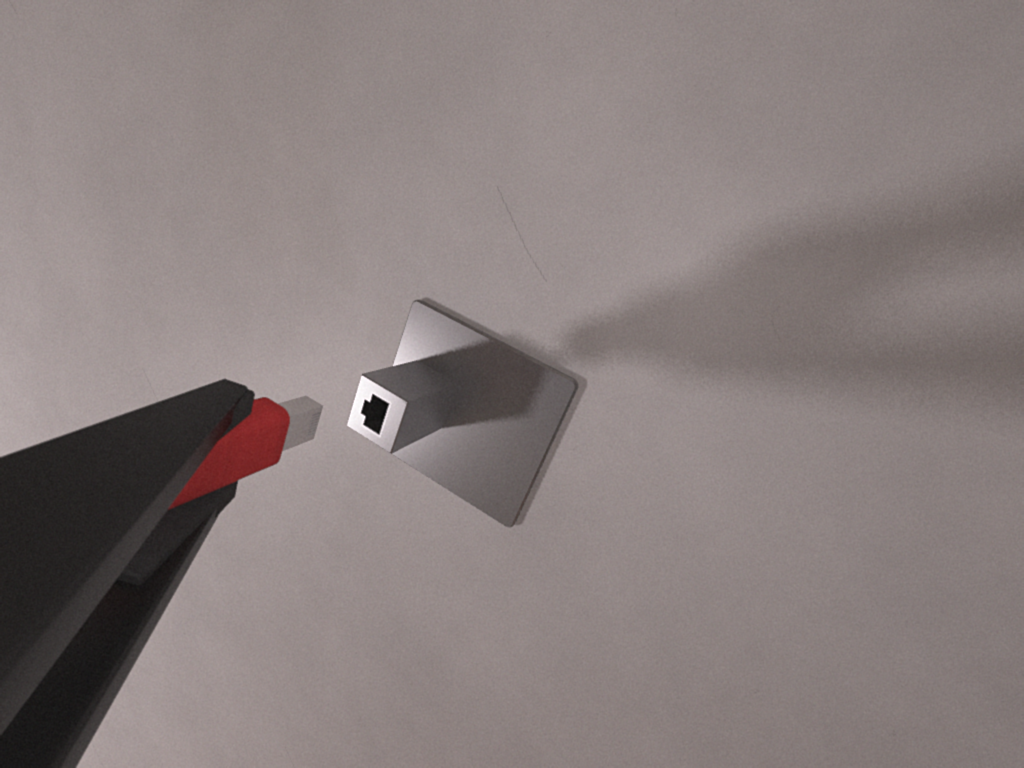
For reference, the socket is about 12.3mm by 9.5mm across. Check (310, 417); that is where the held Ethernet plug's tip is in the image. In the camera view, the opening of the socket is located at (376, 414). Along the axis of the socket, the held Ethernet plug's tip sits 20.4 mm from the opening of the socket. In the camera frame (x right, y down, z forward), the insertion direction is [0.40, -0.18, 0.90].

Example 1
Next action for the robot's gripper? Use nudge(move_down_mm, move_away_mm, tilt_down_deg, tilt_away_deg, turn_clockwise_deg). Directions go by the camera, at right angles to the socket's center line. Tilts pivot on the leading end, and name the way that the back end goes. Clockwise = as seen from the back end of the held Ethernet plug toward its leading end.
nudge(5.9, -6.0, -1, 2, 0)
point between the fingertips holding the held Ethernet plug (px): (227, 441)
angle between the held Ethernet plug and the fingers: 22°
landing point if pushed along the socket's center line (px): (356, 402)
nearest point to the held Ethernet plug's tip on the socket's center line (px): (331, 430)
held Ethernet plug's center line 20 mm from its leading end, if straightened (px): (252, 435)
